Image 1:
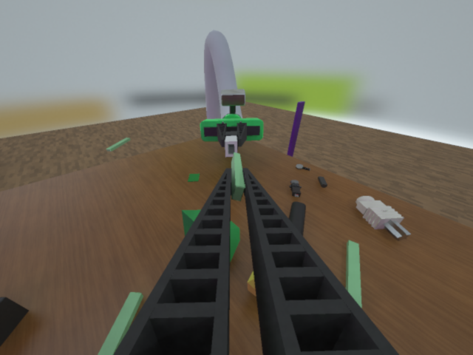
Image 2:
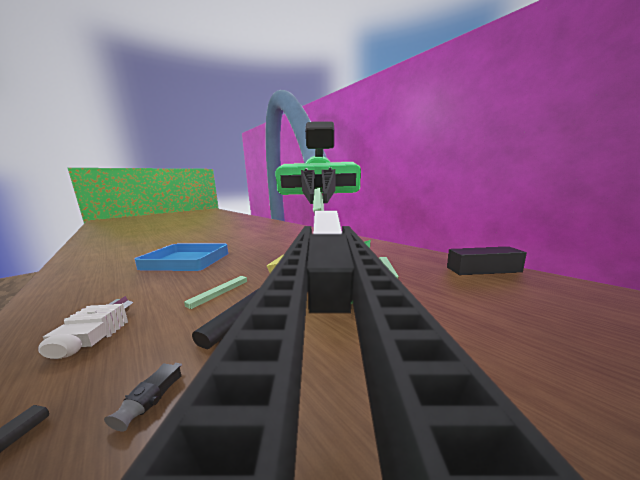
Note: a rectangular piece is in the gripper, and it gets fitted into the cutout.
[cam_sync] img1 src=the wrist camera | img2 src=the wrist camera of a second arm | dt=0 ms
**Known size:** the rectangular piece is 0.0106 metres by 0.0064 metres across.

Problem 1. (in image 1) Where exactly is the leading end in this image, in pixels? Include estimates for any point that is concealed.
(235, 157)
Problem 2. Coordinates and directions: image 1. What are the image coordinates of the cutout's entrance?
(231, 149)
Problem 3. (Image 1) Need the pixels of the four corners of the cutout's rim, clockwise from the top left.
(227, 144), (234, 144), (234, 154), (228, 154)
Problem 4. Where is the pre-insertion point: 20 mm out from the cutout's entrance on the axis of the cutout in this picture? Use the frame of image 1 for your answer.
(231, 153)
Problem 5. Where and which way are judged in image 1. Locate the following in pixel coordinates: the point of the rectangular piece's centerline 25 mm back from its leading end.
(236, 165)
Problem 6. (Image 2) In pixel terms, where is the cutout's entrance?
(325, 224)
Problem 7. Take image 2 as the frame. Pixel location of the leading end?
(318, 215)
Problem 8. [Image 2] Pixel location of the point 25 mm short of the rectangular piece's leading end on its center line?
(318, 206)
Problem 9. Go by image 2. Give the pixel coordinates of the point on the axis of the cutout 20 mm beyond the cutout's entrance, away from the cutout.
(325, 214)
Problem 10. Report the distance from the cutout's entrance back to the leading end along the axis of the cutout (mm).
27.1
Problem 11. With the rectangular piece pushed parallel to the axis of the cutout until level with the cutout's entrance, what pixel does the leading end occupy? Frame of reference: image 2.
(318, 227)
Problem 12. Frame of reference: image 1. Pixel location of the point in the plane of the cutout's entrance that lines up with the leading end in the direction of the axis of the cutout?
(235, 151)
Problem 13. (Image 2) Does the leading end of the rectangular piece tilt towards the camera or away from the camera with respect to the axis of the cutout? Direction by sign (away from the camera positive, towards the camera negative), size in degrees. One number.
-1
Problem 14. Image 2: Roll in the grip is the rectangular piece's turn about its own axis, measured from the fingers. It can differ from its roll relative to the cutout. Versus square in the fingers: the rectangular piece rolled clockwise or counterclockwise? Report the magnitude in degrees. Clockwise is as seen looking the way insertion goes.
15° clockwise
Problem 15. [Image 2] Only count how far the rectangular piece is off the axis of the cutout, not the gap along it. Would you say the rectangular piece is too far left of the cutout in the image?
Yes
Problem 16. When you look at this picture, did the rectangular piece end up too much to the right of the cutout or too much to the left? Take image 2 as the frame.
left
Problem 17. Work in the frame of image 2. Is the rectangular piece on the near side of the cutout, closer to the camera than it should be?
No
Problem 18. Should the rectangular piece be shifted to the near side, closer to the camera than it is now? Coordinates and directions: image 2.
Yes
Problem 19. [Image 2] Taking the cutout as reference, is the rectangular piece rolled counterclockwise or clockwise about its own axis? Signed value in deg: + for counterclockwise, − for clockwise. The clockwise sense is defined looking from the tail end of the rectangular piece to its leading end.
-16
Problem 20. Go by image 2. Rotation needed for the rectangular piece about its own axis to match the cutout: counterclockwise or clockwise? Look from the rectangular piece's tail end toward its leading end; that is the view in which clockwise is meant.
Counterclockwise
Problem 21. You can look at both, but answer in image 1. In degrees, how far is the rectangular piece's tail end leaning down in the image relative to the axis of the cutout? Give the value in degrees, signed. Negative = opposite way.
1
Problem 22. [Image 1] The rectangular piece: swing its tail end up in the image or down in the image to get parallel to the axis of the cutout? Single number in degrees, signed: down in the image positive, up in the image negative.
-1
